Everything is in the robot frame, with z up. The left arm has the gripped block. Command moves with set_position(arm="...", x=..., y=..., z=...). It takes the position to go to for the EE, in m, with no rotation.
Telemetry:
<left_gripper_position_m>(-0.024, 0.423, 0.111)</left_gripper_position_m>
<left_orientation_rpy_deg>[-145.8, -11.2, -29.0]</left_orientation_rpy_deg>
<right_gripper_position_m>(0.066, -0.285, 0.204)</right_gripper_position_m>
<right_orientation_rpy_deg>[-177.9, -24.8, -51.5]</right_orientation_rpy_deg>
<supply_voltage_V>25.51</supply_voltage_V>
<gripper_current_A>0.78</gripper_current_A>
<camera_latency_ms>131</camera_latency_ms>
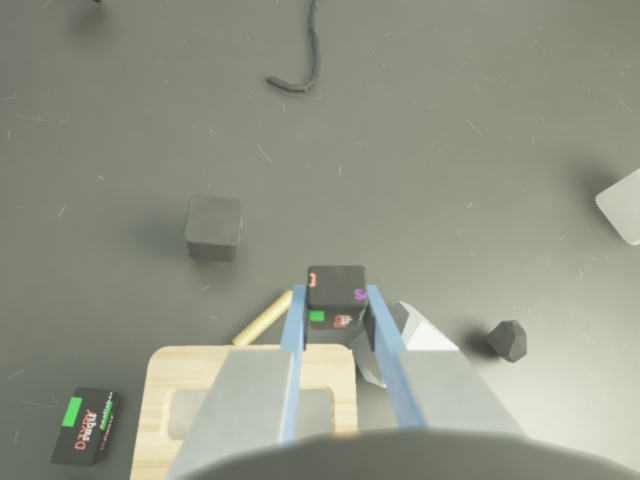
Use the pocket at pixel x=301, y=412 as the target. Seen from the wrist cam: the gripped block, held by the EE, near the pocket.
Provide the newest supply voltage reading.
25.51 V
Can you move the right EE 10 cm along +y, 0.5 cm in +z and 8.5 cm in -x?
set_position(arm="right", x=-0.019, y=-0.185, z=0.209)
